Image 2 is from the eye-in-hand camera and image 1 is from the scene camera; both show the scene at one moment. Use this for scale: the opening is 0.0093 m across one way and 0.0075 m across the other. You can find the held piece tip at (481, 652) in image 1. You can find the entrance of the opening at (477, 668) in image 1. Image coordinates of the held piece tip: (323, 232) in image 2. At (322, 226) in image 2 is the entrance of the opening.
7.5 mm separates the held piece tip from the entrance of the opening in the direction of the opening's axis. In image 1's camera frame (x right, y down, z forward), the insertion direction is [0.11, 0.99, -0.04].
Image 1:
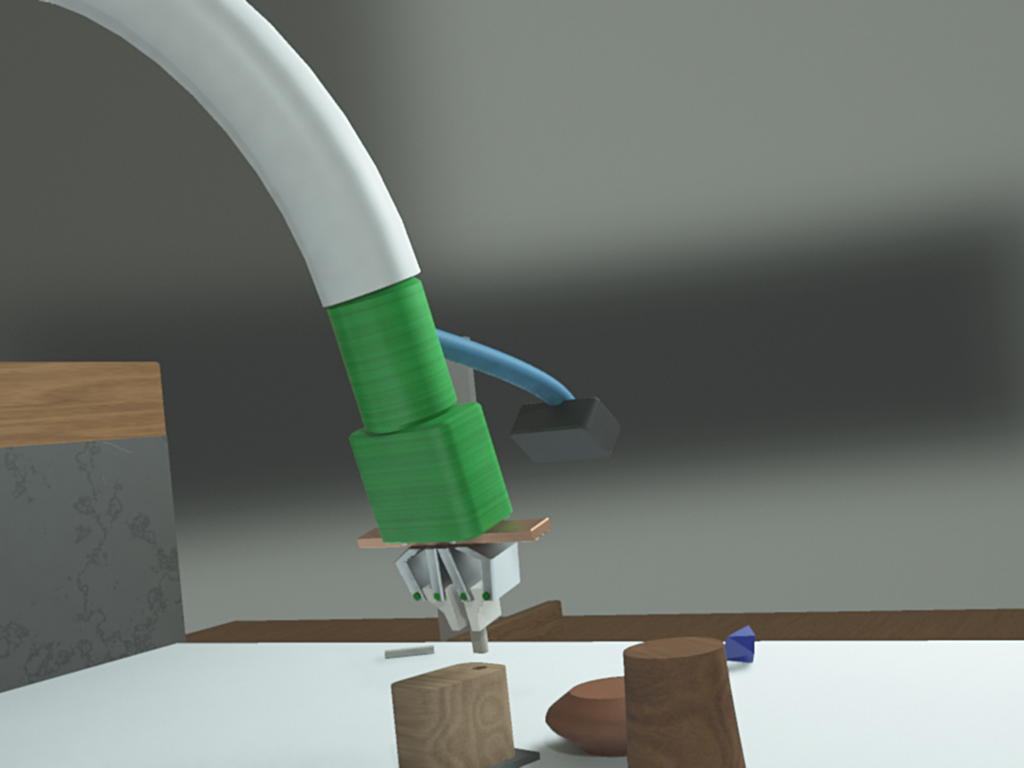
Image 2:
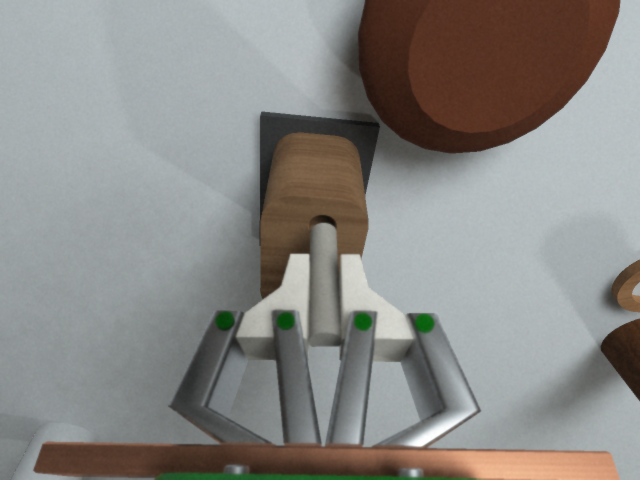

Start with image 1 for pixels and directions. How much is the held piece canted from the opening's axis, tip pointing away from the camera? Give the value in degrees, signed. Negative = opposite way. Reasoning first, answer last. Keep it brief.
If it were straight, the held piece would be seen about 80° from end-on
It's seen about 76° from end-on
Its back end leans 80 - 76 = 4° towards the camera, so its tip points away from the camera
Answer: 4

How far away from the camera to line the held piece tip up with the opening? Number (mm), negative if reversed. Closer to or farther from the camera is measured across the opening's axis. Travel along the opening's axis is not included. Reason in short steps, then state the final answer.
Image 1: tip at (481, 652), opening at (477, 668)
Image 2: tip at (323, 232), opening at (322, 226)
Let g be the gap along the axis, d the offset away from image 1's camera, and s the offset to the right in image 1
s ≈ 2.6 mm
In image 1 it looks 7.8 mm out along the axis: 0.98 g + 0.19 d = 7.8
In image 2 it looks 2.0 mm out along the axis: 0.63 g - 0.57 d - 0.52 s = 2.0
Solving: g = 7.5 mm, d = 2.4 mm
Answer: -2.4

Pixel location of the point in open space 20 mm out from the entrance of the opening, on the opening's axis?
(473, 630)

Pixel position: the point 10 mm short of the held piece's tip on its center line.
(478, 633)

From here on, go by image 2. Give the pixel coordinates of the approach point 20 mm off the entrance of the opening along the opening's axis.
(322, 267)

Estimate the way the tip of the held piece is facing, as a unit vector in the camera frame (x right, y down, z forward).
[-0.01, -0.70, 0.71]

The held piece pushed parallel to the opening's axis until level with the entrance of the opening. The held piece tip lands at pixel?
(323, 218)

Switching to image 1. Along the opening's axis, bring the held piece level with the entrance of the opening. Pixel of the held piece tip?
(482, 666)
